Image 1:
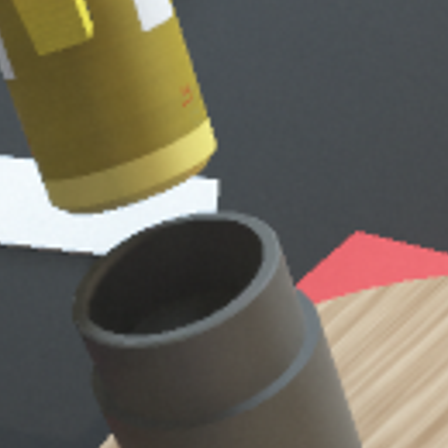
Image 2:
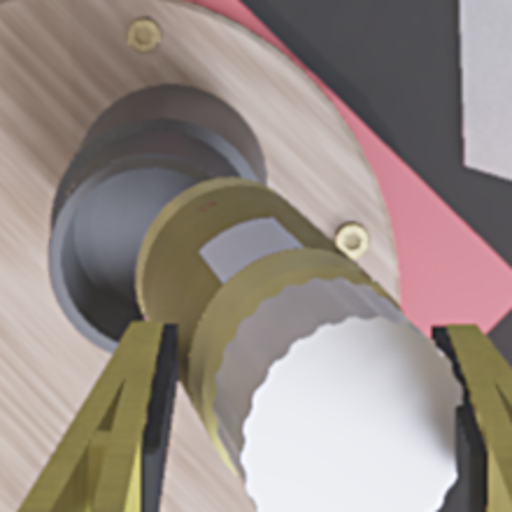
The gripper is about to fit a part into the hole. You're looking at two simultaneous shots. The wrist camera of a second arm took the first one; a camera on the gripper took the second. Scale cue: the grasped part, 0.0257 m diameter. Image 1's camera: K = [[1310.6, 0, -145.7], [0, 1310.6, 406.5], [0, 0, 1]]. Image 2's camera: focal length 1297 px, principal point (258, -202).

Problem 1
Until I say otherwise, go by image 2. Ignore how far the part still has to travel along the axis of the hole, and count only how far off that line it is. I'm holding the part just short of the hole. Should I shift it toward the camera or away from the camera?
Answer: I should shift it away from the camera.
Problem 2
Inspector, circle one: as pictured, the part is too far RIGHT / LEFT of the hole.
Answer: Right
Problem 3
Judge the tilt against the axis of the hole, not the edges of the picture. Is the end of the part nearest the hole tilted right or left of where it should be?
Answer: left
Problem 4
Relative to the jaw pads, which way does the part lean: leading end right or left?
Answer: left
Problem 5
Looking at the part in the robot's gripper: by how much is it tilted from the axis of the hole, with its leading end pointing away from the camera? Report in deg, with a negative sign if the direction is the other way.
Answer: 3
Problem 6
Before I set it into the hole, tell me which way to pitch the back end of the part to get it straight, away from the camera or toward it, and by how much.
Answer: Away from the camera by 3°
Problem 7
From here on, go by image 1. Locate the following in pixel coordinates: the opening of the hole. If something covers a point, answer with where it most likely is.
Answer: (171, 275)
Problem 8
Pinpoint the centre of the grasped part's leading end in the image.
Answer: (135, 185)
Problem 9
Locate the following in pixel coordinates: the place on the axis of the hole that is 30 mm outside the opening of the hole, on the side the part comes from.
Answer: (102, 103)
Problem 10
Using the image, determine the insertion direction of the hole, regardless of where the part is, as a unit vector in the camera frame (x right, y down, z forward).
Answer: [0.44, 0.72, 0.53]
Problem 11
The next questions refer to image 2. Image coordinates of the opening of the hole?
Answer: (151, 258)
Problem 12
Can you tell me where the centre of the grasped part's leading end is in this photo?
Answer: (221, 264)
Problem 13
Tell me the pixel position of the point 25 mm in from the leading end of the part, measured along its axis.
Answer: (272, 328)
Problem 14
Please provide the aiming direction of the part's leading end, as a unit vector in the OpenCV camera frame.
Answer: [-0.28, 0.02, 0.96]
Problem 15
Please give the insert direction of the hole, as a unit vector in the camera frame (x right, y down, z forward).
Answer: [0.00, 0.01, 1.00]
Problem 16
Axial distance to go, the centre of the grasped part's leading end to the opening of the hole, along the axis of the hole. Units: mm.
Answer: 10.0 mm
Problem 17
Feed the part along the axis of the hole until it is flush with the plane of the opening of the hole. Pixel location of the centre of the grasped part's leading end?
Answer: (223, 241)
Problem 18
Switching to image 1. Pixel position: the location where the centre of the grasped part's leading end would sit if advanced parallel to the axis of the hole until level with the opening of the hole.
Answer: (156, 238)
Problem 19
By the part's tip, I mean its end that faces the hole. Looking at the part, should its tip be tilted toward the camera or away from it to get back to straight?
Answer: away
